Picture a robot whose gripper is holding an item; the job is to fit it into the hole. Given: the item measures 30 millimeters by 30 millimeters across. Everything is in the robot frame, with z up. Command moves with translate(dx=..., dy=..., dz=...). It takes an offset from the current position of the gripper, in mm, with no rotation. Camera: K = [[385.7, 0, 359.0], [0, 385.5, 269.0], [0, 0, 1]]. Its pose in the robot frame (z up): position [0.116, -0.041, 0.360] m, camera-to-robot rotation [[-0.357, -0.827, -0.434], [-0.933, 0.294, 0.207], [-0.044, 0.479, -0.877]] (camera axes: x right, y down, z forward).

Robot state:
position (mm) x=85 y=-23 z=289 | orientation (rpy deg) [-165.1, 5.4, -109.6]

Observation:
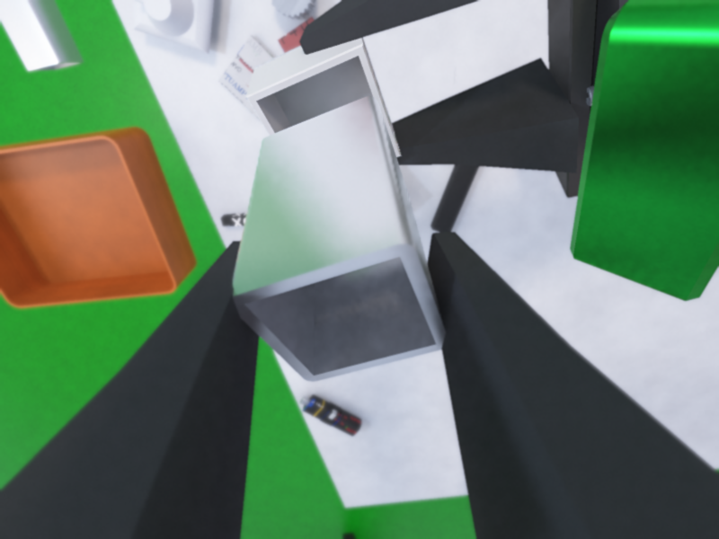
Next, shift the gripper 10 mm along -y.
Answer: translate(dx=0, dy=-10, dz=0)
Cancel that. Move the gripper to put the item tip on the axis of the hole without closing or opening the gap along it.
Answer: translate(dx=2, dy=2, dz=1)
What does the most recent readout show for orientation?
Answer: [-165.1, 5.4, -109.6]
